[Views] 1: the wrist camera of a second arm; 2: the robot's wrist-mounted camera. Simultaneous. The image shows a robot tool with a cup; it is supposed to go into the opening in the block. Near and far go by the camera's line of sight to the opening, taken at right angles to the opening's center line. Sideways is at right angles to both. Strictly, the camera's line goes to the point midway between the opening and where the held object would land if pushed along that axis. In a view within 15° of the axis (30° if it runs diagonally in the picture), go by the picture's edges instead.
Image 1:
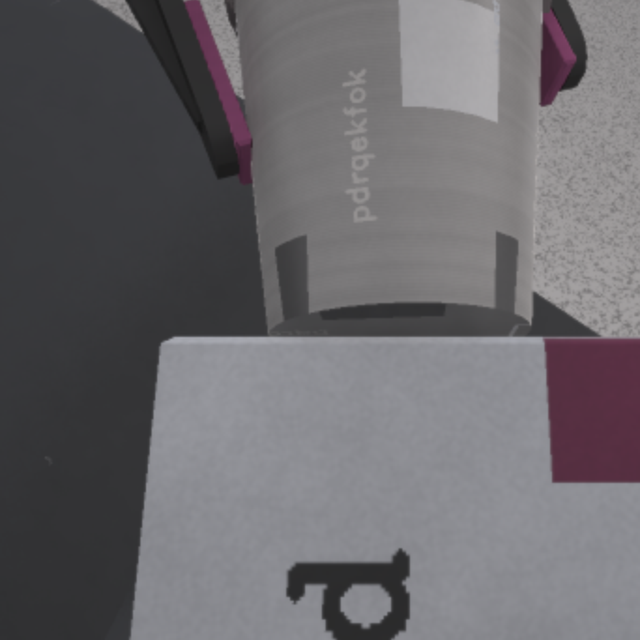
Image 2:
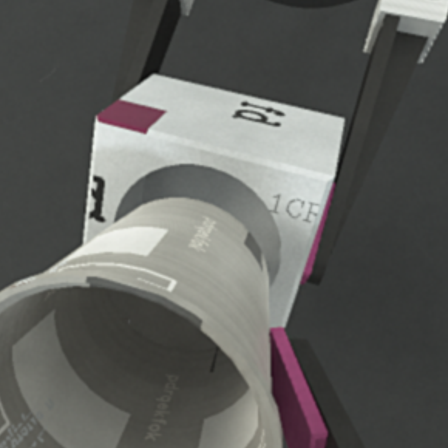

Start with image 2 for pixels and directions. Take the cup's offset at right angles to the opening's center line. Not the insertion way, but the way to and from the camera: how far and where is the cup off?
3.6 mm too far from the camera
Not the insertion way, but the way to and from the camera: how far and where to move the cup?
3.6 mm closer to the camera
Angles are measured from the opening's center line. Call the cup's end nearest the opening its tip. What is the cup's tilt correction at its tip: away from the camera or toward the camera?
The tip needs 6° toward the camera.
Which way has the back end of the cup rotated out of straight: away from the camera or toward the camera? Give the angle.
Toward the camera, 6°
